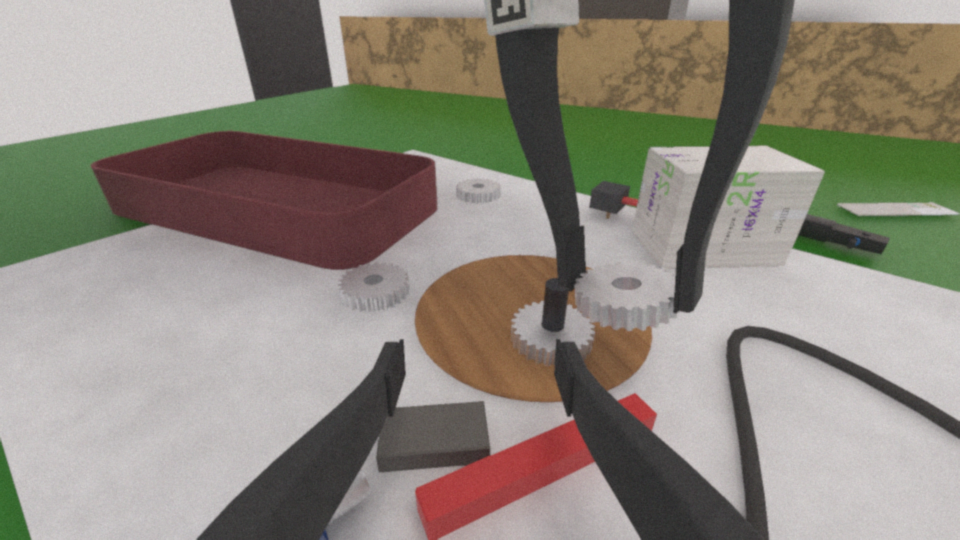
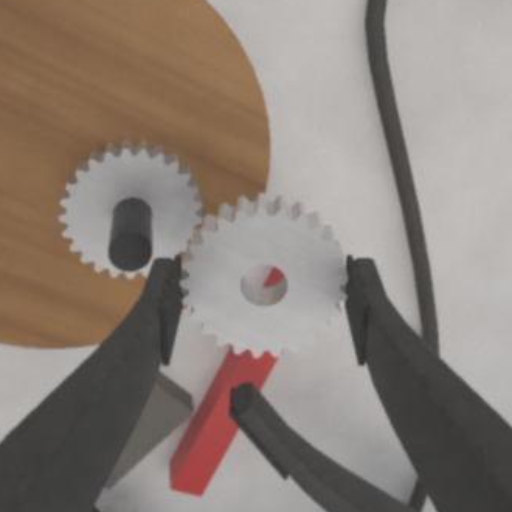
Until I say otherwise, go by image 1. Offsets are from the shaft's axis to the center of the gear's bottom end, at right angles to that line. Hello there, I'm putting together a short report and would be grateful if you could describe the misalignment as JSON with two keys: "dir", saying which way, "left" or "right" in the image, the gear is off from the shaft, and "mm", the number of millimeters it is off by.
{"dir": "right", "mm": 27.5}

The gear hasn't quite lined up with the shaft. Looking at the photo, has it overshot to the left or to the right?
It has overshot to the right.

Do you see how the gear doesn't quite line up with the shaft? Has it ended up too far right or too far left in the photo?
It's ended up too far right.

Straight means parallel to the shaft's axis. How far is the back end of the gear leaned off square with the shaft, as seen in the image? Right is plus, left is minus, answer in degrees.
-10°

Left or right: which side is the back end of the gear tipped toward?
Left

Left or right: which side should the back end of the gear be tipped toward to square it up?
Right

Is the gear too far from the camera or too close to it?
Too close to the camera, by 14.1 mm.

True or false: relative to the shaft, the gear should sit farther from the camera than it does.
True

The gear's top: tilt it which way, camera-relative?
Toward the camera.

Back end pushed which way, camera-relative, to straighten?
Toward the camera.

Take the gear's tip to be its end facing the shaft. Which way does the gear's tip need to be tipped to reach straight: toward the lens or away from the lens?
Away from the lens, by 4°.
